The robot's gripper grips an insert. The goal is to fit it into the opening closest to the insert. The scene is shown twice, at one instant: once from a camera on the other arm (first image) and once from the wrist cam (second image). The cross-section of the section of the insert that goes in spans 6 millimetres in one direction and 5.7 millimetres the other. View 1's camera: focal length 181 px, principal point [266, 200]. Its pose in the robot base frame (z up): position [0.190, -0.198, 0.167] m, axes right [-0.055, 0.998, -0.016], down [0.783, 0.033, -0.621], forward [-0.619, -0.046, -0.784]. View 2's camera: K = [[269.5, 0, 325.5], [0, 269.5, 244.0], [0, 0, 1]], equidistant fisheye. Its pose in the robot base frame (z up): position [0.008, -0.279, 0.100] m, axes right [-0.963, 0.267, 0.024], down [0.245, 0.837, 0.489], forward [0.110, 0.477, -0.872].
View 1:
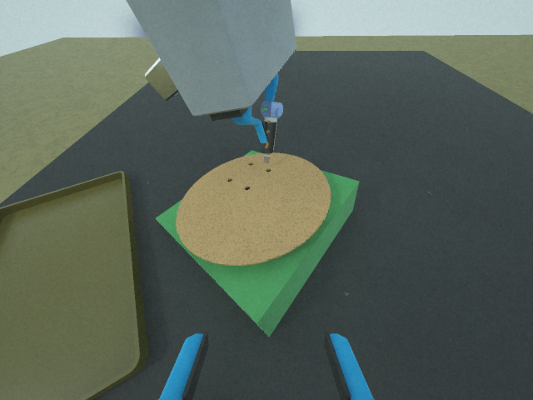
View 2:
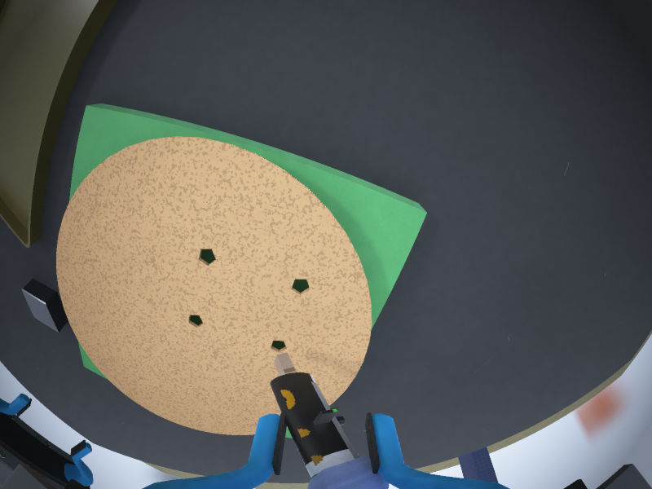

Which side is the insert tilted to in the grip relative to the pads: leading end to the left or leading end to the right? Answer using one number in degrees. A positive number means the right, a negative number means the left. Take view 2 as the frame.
-25
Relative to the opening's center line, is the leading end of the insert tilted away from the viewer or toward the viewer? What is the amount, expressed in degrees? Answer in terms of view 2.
Toward, 7 degrees
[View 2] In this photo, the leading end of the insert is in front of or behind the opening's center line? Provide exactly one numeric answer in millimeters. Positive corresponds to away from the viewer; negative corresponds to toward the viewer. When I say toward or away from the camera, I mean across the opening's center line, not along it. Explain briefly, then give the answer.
View 2: leading end at [282, 358], opening at [278, 346]
View 1: leading end at [266, 162], opening at [268, 170]
Let g be the gap along the axis, d the offset away from view 2's camera, and s the offset to the right in view 2
s ≈ 1.5 mm
In view 2 it looks 4.1 mm out along the axis: 0.64 g + 0.77 d - 0.01 s = 4.1
In view 1 it looks 8.4 mm out along the axis: 0.83 g - 0.31 d + 0.46 s = 8.4
Solving: g = 8.6 mm, d = -1.8 mm
Final answer: -1.8
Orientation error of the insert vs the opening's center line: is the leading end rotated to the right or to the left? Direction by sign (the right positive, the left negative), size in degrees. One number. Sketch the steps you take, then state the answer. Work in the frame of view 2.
Leading end at [282, 358]
30 mm back along its center line: [316, 429]
If it were straight, that would be at [279, 428]
The difference has a component of 37.9 px to the right
At about 3.61 px/mm, that's 37.9 / 3.61 = 10.5 mm
Its back end leans asin(10.5 / 30) = 20° that way, so its leading end points to the left
Final answer: -20
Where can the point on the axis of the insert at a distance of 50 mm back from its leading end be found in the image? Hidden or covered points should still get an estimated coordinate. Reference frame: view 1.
[272, 109]
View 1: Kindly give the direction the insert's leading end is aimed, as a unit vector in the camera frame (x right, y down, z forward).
[-0.10, 0.87, 0.48]
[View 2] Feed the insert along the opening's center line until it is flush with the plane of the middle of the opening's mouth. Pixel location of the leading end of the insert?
[282, 343]
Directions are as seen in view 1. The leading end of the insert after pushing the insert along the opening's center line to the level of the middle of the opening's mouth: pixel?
[267, 169]
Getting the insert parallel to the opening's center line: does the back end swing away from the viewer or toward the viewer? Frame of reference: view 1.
Toward
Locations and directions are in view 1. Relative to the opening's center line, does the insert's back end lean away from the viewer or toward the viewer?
Away
